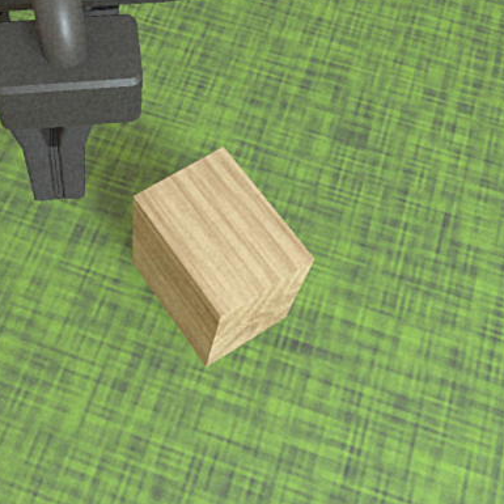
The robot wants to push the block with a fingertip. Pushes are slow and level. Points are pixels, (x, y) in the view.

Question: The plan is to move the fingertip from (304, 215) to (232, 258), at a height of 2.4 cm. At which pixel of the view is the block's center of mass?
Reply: (214, 260)

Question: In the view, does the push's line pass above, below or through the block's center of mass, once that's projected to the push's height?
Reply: Through it

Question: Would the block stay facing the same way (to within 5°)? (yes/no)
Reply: yes
